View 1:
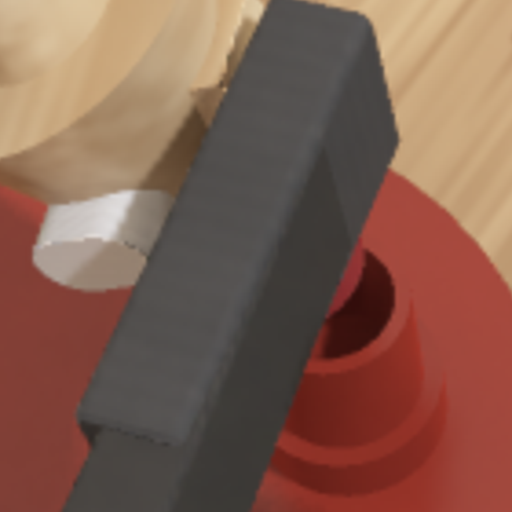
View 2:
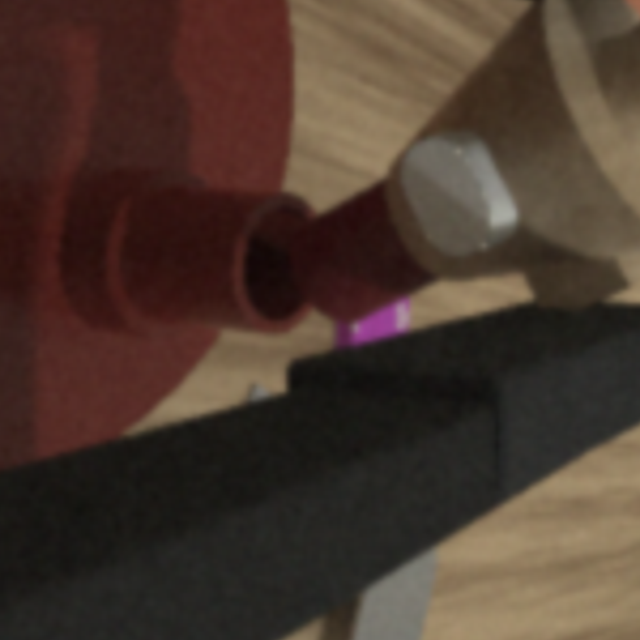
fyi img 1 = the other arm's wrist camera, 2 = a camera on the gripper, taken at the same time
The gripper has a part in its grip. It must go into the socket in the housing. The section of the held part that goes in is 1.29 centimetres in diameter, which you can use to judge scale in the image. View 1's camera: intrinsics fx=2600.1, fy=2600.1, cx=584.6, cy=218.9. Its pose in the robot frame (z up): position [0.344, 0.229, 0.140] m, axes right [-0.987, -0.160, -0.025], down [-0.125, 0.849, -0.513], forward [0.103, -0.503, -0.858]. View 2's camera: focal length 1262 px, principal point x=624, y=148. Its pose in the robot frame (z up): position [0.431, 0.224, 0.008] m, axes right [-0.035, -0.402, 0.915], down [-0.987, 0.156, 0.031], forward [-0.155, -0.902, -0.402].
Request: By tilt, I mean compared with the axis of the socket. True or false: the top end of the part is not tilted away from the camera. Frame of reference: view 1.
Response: False

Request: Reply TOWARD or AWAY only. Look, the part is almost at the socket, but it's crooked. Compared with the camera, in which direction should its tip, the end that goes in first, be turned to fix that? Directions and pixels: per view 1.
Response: AWAY

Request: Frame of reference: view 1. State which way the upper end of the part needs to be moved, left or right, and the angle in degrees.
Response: Right, 24 degrees

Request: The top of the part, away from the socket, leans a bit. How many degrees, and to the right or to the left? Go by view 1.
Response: 24° to the left

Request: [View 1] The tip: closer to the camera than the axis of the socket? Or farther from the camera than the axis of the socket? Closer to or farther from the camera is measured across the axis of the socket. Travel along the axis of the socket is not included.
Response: closer

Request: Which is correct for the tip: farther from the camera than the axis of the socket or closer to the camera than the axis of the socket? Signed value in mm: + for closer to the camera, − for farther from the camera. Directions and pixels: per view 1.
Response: 2.3

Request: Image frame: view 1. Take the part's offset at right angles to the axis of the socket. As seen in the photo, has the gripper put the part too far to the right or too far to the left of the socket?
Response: It has put it too far to the left.
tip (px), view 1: x=310, y=277
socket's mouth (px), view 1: x=327, y=299
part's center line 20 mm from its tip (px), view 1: x=193, y=163
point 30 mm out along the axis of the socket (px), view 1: x=290, y=139
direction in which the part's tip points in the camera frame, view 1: [0.47, 0.54, 0.70]
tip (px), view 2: x=330, y=273
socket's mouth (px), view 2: x=282, y=263
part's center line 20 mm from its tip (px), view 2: x=464, y=201
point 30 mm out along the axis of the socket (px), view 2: x=504, y=282
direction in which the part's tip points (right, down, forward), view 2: [-0.81, 0.43, 0.40]
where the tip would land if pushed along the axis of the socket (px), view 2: x=268, y=267
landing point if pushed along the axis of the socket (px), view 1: x=320, y=320
